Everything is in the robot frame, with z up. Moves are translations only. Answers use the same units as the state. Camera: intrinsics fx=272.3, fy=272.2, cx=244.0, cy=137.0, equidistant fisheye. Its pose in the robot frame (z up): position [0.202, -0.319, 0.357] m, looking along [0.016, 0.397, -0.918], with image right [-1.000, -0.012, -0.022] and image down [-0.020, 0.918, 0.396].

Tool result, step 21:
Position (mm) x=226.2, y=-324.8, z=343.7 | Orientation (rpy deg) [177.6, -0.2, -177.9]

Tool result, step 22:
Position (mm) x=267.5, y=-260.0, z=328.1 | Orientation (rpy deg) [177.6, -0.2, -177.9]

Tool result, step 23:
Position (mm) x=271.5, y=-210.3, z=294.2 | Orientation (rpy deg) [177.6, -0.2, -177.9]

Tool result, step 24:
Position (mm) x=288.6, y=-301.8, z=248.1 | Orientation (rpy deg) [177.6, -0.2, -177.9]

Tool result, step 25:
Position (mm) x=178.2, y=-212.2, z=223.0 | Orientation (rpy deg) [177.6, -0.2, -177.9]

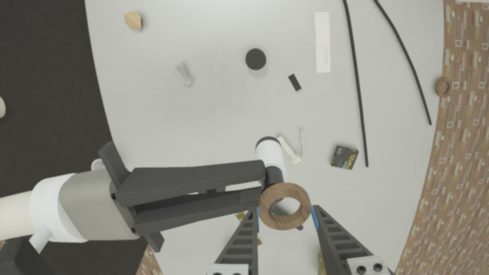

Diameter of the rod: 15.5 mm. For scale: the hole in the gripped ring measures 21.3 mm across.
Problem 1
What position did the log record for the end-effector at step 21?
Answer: x=226.2, y=-324.8, z=343.7
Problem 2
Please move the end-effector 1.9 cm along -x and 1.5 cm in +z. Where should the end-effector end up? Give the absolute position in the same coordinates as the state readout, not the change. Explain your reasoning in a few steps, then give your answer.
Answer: Now at x=178.2, y=-212.2, z=223.0
Move by x=-19.0, y=0.0, z=15.0
x: 178.2 - 19.0 = 159.2
y: -212.2 + 0.0 = -212.2
z: 223.0 + 15.0 = 238.0
So: x=159.2, y=-212.2, z=238.0
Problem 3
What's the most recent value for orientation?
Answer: [177.6, -0.2, -177.9]
